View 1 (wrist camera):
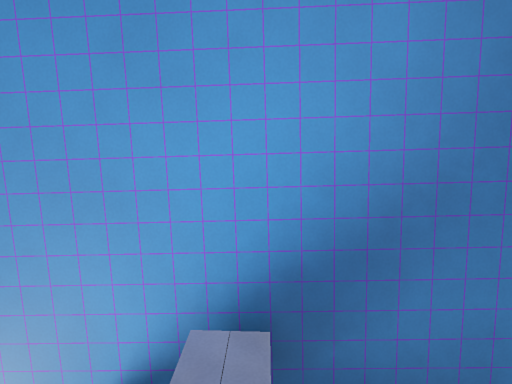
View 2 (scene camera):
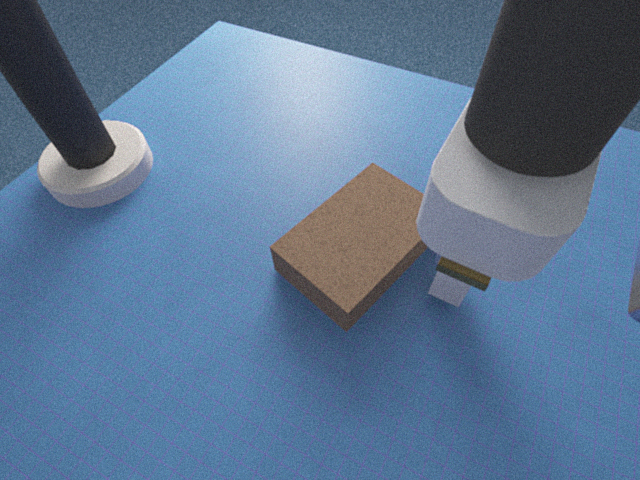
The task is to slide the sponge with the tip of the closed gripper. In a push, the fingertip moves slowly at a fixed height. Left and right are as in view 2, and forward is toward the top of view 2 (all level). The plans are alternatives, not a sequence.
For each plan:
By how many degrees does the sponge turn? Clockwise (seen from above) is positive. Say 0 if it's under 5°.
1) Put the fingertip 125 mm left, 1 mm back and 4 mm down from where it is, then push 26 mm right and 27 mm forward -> 9
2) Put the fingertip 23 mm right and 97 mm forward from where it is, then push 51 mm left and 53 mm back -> 7
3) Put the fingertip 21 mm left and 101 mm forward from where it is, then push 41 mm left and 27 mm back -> -21
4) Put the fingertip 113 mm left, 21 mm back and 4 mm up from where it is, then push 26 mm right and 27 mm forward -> 0
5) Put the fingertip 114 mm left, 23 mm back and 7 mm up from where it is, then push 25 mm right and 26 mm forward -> 0
